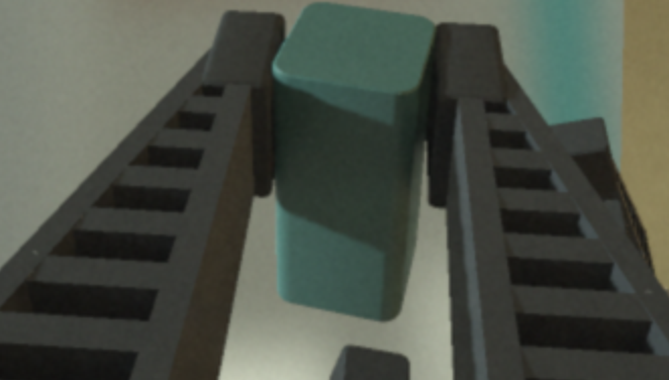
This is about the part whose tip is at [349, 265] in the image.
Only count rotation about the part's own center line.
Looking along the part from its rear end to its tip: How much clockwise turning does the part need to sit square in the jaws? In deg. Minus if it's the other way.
-10
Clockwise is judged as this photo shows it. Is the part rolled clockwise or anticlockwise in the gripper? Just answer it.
Clockwise
